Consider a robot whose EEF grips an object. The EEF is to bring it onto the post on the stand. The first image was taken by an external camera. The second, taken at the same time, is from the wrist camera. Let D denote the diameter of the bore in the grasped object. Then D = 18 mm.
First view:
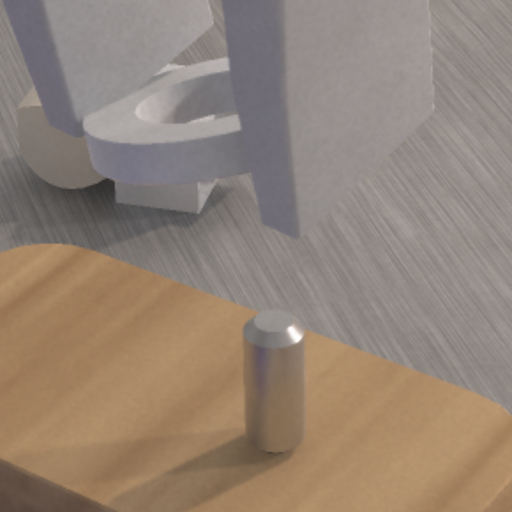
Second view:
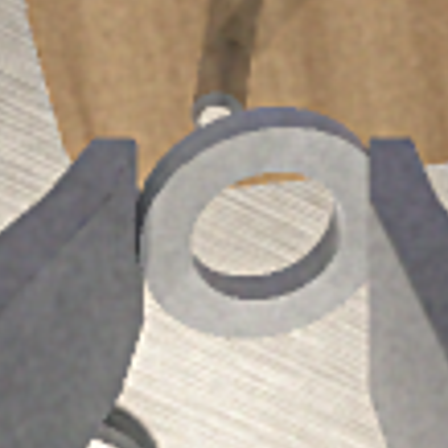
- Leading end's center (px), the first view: (225, 135)
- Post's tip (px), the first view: (273, 320)
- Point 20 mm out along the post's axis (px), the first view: (271, 168)
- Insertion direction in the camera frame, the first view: [0.05, 0.85, 0.52]
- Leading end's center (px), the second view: (258, 214)
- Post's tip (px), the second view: (217, 121)
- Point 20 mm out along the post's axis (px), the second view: (204, 207)
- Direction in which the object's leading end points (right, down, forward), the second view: [-0.28, -0.55, 0.79]
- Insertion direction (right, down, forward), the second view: [0.00, -0.53, 0.85]
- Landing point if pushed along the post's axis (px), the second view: (267, 120)
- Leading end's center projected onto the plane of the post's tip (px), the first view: (229, 299)
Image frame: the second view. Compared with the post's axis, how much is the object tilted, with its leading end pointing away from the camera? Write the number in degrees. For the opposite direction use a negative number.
0
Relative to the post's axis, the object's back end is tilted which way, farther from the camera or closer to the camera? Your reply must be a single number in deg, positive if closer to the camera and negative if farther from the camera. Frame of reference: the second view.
0
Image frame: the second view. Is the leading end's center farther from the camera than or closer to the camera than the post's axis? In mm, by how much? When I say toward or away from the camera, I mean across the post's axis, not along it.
Closer, 1.1 mm
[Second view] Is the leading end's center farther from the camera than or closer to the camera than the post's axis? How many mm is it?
Closer, 1.1 mm
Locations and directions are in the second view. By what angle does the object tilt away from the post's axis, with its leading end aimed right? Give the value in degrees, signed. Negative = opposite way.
-16
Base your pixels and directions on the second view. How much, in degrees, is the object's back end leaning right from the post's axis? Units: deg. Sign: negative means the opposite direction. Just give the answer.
+16
